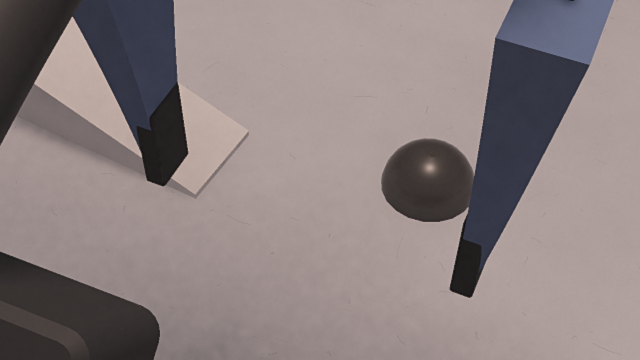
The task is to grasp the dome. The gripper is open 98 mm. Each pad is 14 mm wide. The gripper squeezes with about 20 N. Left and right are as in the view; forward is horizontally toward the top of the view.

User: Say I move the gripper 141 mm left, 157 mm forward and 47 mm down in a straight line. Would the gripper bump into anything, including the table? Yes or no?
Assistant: No
